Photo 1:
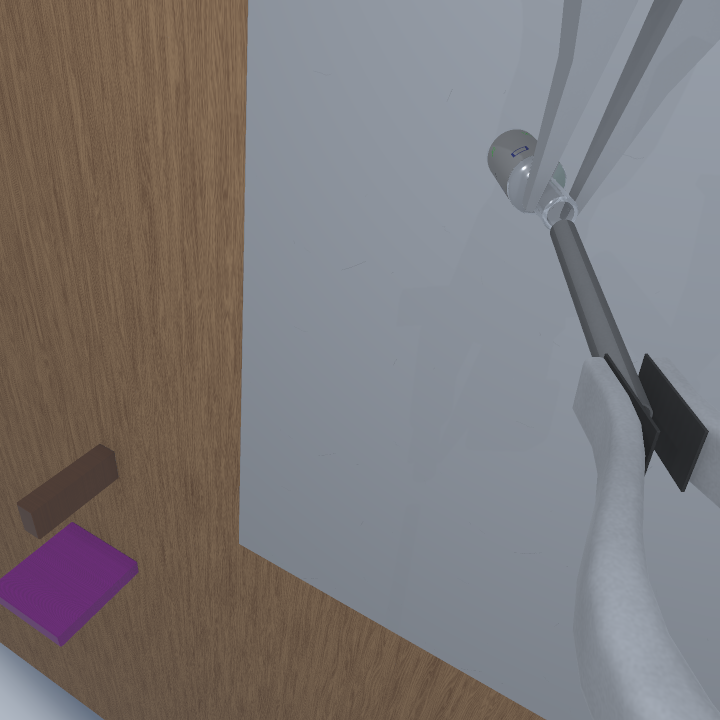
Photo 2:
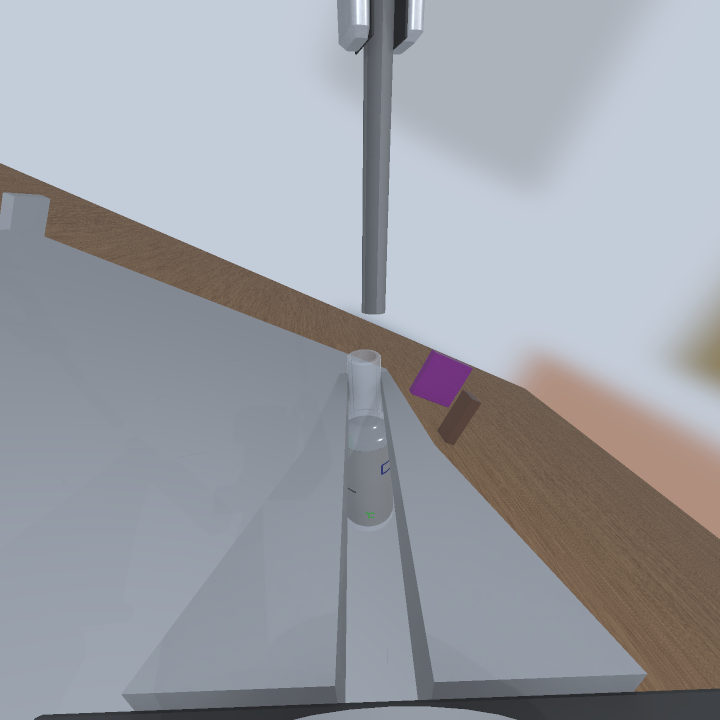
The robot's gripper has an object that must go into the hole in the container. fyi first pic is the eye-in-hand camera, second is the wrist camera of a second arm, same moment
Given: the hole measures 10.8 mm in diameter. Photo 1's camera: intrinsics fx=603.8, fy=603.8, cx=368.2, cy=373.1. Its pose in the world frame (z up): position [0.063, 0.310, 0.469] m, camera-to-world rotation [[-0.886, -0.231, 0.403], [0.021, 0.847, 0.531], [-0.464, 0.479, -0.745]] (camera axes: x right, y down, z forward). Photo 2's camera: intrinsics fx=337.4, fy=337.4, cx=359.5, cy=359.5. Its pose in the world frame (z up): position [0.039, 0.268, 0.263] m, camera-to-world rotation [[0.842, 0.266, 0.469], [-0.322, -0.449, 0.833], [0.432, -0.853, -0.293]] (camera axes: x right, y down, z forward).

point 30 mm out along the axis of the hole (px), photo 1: [583, 243]
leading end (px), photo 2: [373, 312]
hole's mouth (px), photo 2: [363, 356]
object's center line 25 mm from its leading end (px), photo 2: [374, 245]
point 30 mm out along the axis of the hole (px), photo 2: [361, 285]
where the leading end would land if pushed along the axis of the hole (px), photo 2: [374, 354]
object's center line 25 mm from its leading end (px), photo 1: [575, 265]
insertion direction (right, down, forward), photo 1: [-0.01, -0.56, 0.83]

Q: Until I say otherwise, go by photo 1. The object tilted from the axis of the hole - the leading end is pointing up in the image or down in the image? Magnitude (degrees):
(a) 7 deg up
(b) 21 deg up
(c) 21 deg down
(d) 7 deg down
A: a

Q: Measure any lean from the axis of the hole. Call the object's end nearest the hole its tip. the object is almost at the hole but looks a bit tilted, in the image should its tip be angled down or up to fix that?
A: its tip should be angled down.

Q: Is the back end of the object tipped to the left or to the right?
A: left

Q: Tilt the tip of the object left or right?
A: Left

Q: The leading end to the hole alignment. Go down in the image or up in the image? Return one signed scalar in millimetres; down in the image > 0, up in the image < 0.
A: 0.3
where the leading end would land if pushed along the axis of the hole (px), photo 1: [549, 213]
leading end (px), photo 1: [562, 231]
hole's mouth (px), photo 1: [560, 214]
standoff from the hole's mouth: 18.8 mm
